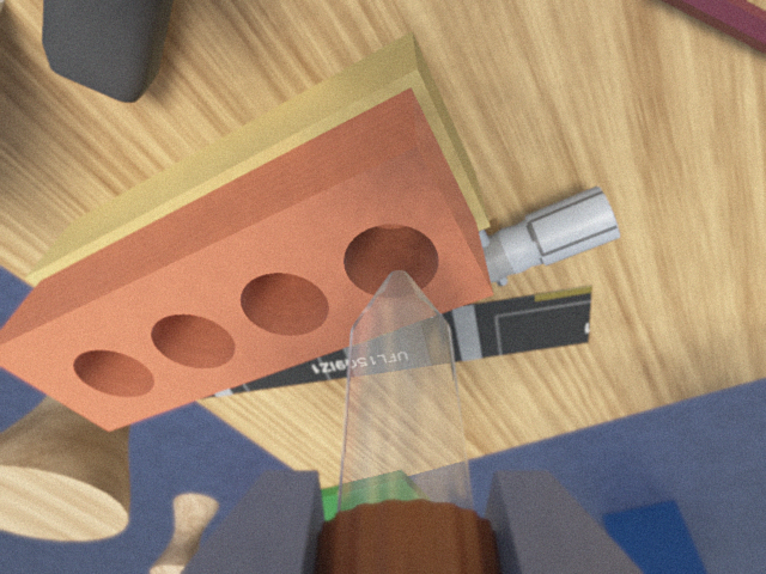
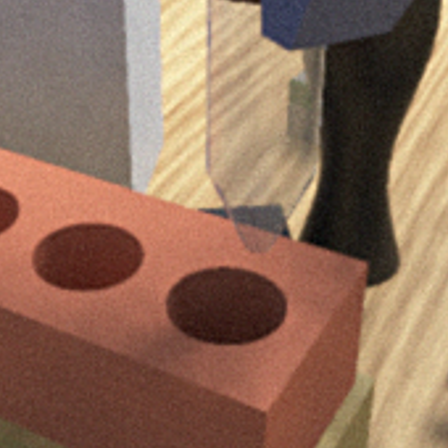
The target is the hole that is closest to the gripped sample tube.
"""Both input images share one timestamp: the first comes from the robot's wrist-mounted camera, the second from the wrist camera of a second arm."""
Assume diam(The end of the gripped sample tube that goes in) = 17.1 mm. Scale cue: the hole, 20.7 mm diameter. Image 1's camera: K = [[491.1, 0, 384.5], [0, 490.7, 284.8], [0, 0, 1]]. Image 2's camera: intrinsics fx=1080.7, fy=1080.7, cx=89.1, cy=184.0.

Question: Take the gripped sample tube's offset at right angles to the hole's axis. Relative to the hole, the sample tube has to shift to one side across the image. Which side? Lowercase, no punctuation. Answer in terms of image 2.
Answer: left
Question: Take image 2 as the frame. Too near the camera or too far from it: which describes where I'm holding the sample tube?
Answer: Too far from it.
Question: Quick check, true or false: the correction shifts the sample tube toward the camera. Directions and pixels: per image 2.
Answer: True
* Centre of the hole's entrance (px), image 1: [391, 263]
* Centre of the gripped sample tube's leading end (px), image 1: [398, 278]
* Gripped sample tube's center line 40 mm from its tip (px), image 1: [404, 477]
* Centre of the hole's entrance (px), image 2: [226, 304]
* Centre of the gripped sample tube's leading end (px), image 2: [258, 245]
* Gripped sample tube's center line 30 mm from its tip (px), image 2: [263, 85]
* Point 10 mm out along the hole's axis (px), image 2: [226, 257]
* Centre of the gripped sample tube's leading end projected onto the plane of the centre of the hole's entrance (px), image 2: [256, 297]
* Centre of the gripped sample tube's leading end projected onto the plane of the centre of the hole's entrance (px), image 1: [397, 243]
